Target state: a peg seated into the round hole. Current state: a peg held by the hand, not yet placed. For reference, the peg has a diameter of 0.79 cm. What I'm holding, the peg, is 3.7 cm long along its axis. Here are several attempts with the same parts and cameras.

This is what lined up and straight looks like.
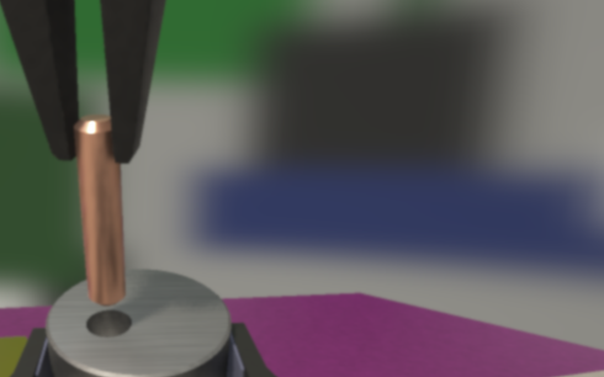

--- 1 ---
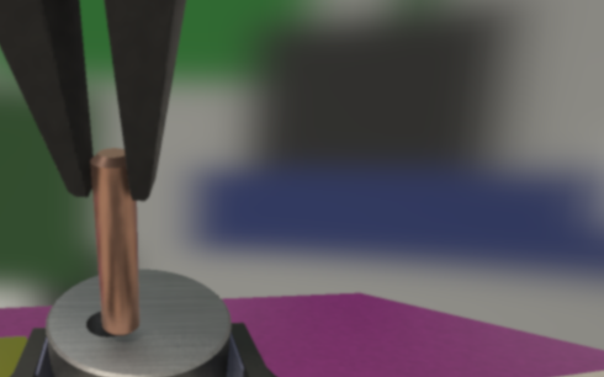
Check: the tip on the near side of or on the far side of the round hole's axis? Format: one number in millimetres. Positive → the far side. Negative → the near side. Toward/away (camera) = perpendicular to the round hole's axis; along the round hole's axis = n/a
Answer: -3.7

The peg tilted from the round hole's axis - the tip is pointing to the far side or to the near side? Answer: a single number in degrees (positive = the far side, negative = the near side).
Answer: 0
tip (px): [121, 328]

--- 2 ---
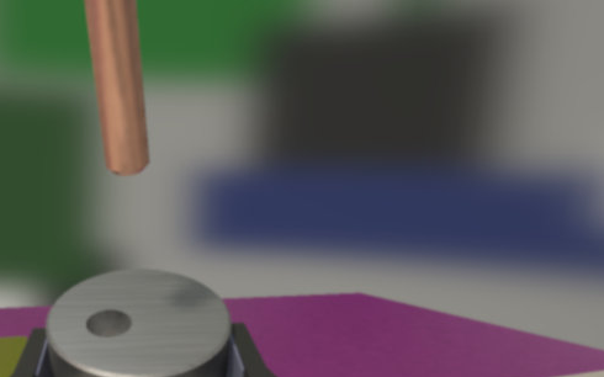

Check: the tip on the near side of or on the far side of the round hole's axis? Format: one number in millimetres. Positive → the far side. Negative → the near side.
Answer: -1.4

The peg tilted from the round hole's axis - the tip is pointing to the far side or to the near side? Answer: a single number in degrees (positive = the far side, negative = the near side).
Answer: -1
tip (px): [128, 170]

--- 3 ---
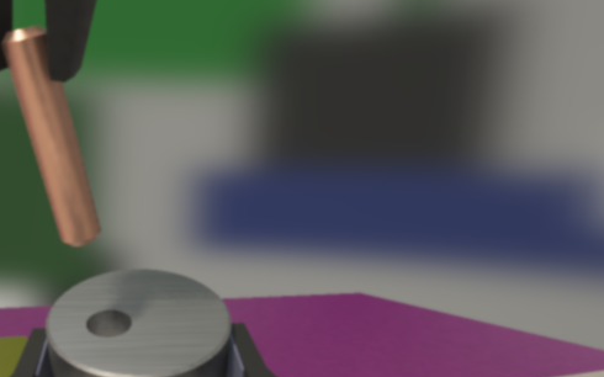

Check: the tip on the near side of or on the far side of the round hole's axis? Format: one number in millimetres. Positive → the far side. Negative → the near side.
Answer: -1.3

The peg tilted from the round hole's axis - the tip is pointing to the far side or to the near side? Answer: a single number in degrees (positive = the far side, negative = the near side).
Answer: -4
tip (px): [82, 240]

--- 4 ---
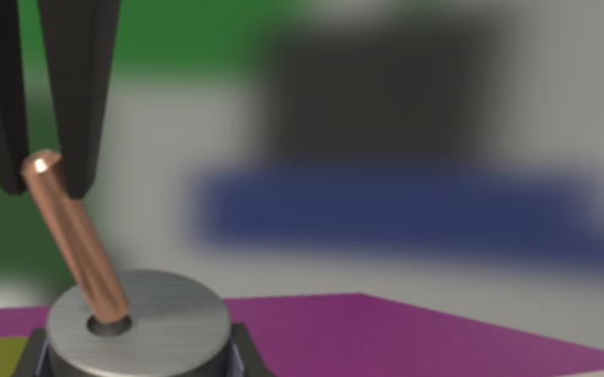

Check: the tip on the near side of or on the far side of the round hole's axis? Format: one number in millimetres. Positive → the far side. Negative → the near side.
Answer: -0.8

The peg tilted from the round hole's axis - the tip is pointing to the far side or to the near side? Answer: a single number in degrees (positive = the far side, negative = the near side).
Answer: 2
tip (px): [115, 315]

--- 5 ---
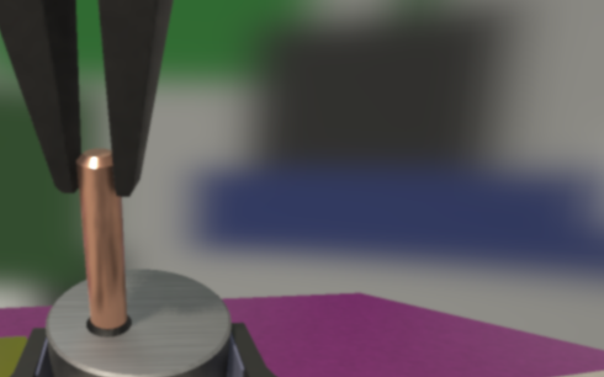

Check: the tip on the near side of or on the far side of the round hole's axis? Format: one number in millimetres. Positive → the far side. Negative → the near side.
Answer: -0.1

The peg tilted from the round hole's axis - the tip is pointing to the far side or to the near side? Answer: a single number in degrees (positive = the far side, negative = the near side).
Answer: 0
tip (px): [109, 322]

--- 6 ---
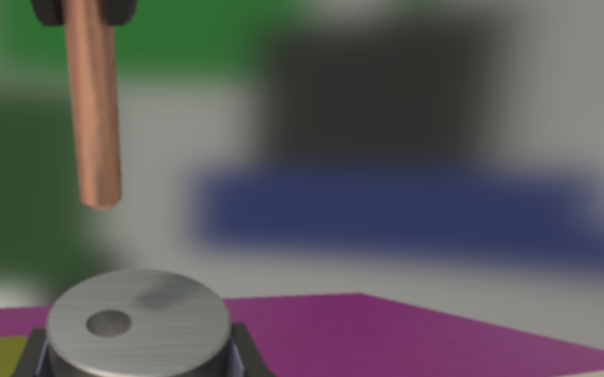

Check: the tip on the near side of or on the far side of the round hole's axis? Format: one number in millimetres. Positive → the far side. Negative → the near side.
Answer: 0.4

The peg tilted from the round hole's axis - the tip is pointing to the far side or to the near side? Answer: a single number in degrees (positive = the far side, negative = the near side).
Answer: 0
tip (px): [101, 204]

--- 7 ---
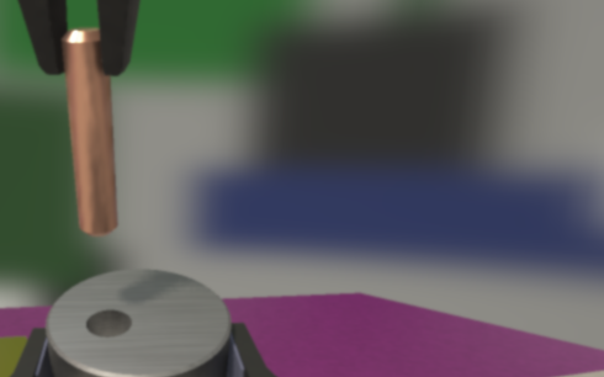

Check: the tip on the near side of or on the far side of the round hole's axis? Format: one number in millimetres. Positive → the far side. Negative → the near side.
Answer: 5.4

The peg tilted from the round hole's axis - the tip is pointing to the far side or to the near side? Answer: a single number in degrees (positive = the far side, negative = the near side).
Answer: 1
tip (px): [99, 230]
